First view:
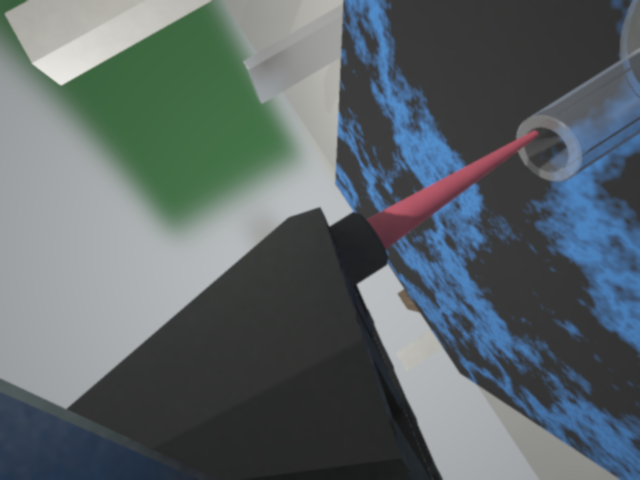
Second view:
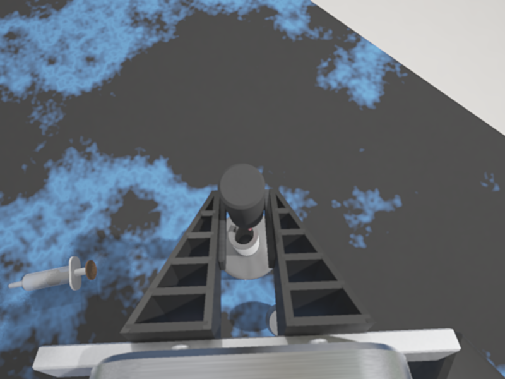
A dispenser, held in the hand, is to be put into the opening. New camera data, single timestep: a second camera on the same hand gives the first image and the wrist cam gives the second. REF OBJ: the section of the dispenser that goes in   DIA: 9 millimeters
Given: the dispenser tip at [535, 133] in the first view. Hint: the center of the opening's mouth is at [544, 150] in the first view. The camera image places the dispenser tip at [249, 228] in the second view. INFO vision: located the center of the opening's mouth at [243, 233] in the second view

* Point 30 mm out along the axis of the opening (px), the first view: [447, 212]
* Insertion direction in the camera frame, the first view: [0.85, -0.53, 0.06]
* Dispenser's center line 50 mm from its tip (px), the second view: [246, 211]
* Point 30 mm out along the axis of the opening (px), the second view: [240, 225]
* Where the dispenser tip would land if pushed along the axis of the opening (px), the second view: [249, 229]
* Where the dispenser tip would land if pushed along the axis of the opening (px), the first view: [535, 133]
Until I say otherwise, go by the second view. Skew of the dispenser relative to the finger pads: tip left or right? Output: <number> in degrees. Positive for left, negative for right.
-2
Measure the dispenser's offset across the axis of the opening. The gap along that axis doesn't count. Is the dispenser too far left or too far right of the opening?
right
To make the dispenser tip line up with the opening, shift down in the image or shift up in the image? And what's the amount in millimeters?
Down, 2.9 mm
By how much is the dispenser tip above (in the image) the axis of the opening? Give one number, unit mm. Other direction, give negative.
+2.9
